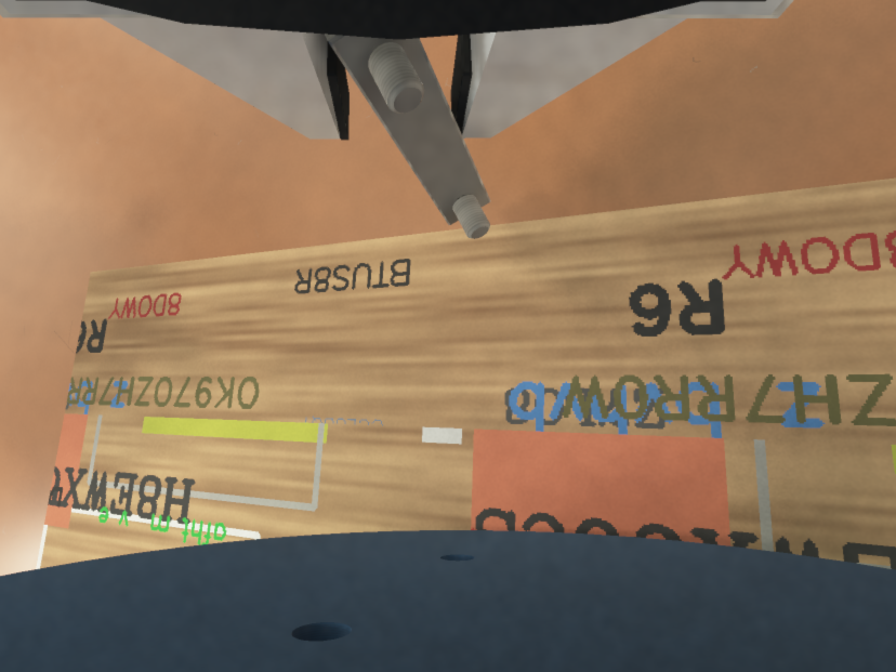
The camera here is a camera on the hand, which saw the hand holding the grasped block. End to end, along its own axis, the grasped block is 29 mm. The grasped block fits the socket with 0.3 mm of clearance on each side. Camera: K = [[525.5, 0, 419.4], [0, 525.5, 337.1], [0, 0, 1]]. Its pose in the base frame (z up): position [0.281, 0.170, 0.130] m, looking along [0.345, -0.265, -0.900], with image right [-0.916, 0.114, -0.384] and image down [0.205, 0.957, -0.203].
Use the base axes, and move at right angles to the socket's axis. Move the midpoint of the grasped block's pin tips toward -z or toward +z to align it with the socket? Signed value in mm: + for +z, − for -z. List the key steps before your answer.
Move to the right ≈ -7.0 mm, along [-0.93, 0.10, -0.36]
Move away from the viewer ≈ -2.9 mm, along [0.36, -0.04, -0.93]
z: -7.0 × -0.36 + -2.9 × -0.93 = 5.2 mm
Final answer: 5.2

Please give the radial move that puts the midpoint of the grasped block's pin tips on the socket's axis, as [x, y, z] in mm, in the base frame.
[5.5, -0.6, 5.2]

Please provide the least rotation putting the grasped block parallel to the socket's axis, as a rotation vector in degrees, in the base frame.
[0, 0, -24]

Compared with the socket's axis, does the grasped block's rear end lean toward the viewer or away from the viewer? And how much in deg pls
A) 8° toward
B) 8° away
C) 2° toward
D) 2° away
B

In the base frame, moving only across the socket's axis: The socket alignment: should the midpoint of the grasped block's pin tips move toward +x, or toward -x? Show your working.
Move to the right ≈ -7.0 mm, along [-0.93, 0.10, -0.36]
Move away from the viewer ≈ -2.9 mm, along [0.36, -0.04, -0.93]
x: -7.0 × -0.93 + -2.9 × 0.36 = 5.5 mm
Final answer: +x

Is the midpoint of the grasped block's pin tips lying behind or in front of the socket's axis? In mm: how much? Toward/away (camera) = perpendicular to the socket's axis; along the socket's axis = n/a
2.9 mm behind

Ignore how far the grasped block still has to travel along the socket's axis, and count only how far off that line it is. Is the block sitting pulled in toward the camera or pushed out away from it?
Pushed out away from the camera, 2.9 mm.

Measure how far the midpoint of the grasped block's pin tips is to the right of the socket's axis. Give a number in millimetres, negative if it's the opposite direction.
7.0

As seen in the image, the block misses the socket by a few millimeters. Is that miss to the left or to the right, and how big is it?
To the right, 7.0 mm

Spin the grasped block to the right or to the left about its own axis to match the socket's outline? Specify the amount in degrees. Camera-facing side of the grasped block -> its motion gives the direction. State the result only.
4° left

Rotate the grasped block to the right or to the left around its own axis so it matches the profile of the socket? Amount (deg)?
4° left

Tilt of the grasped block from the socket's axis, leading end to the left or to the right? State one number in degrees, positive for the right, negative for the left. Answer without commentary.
22

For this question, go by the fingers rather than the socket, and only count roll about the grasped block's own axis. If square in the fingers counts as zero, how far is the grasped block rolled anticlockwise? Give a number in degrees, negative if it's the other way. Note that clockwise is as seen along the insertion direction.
-22
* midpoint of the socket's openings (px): (407, 584)
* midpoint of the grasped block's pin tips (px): (451, 181)
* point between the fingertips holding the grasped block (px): (400, 116)
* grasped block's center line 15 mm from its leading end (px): (415, 112)
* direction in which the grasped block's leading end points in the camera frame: [0.38, 0.86, -0.35]
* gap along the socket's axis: 56.9 mm
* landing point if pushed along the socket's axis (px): (462, 579)
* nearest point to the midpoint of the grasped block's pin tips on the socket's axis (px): (405, 172)
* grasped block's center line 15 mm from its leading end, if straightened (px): (449, 96)
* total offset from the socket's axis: 7.6 mm
